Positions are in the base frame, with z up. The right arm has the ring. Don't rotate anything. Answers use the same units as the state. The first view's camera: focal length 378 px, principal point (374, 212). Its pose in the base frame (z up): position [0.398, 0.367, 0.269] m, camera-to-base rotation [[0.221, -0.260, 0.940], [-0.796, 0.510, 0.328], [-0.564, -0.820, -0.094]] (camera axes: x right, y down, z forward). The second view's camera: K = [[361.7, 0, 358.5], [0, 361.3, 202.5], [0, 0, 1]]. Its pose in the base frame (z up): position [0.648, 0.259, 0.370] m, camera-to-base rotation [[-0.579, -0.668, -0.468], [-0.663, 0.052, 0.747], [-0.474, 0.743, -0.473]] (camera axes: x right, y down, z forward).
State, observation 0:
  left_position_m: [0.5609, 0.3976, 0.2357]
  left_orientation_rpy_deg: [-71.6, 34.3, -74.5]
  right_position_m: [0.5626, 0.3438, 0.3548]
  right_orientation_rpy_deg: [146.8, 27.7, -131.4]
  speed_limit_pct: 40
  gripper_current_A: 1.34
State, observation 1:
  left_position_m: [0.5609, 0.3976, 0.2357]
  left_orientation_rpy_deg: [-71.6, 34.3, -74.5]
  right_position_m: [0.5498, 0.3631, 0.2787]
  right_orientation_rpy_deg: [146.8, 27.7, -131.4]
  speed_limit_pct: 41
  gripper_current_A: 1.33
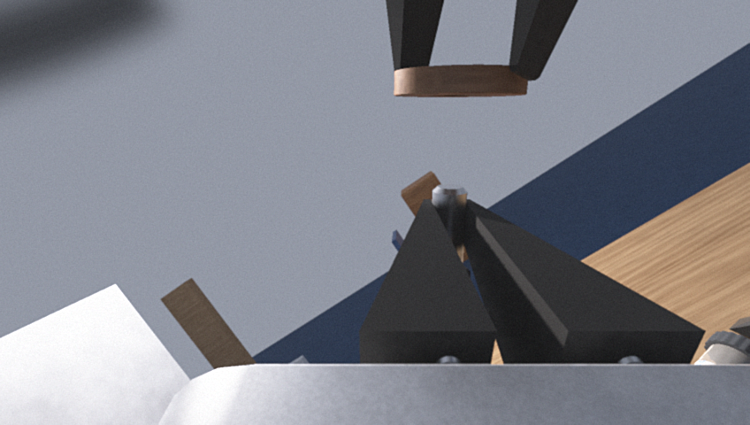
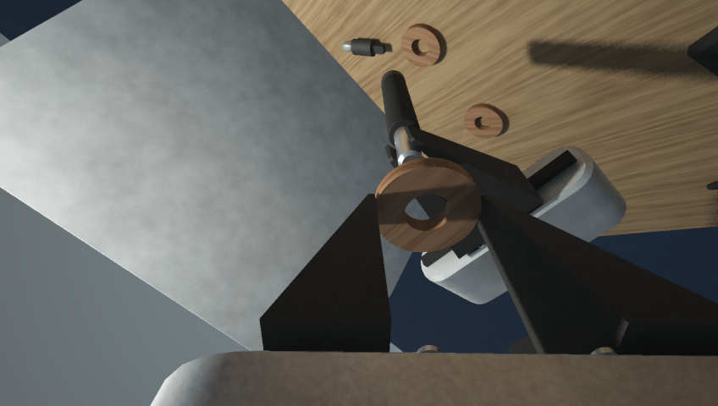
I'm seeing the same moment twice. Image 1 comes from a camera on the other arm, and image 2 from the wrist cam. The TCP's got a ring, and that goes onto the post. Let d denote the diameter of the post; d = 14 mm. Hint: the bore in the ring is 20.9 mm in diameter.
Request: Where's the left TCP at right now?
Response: [0.5609, 0.3976, 0.2357]

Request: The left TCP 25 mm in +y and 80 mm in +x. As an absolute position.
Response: [0.6409, 0.4226, 0.2357]
